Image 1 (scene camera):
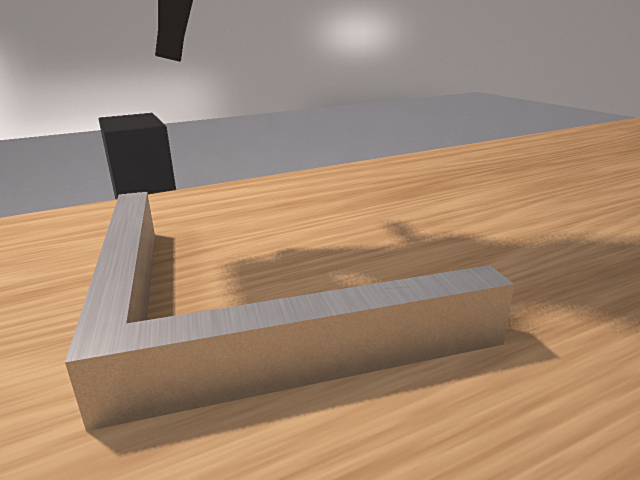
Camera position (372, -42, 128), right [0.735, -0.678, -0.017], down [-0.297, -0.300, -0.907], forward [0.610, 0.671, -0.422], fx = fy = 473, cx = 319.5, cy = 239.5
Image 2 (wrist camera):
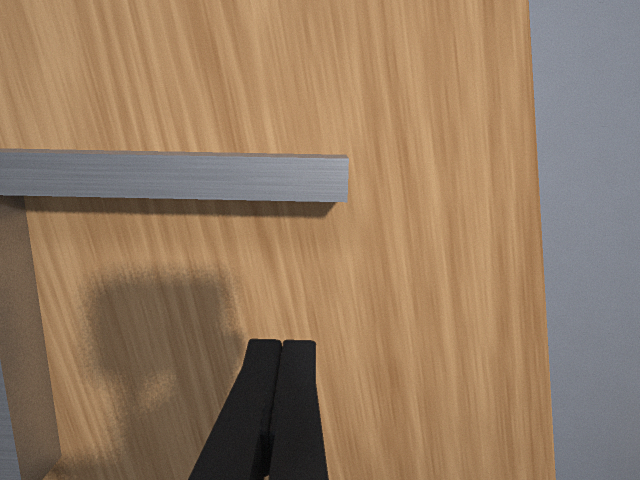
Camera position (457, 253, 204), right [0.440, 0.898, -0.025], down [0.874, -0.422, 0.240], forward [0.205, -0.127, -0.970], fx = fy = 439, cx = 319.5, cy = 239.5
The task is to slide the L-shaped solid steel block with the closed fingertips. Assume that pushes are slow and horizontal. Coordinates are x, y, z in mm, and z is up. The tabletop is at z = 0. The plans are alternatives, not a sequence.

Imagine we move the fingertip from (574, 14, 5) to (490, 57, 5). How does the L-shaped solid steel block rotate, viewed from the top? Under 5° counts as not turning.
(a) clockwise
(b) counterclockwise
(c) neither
a

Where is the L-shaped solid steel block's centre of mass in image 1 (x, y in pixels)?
(211, 300)

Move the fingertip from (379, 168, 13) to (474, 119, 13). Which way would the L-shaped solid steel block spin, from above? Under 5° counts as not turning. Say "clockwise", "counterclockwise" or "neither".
neither

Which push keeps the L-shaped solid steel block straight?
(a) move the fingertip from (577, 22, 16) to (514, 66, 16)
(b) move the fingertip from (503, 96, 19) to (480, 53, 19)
(a)

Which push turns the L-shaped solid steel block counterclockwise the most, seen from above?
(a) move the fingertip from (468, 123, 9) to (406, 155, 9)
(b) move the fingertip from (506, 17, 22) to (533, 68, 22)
(b)

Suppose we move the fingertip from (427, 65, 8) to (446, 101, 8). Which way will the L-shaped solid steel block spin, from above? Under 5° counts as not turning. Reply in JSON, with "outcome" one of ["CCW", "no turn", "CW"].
{"outcome": "no turn"}

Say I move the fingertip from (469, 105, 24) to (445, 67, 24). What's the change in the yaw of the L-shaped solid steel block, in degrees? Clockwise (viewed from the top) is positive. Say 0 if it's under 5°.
7

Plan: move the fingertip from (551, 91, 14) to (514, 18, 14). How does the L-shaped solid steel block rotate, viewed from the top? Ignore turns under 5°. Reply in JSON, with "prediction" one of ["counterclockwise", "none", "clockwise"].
{"prediction": "clockwise"}

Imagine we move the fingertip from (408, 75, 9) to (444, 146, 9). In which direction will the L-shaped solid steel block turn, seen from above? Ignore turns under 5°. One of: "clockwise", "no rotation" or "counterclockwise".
clockwise

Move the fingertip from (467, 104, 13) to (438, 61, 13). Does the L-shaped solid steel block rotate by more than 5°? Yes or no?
Yes
